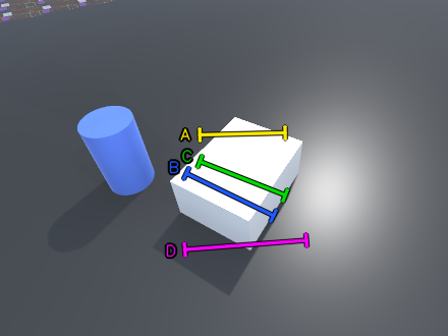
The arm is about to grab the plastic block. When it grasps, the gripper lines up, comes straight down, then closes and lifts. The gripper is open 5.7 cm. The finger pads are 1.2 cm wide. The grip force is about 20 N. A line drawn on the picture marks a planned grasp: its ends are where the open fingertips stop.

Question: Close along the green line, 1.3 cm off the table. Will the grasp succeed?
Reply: Yes
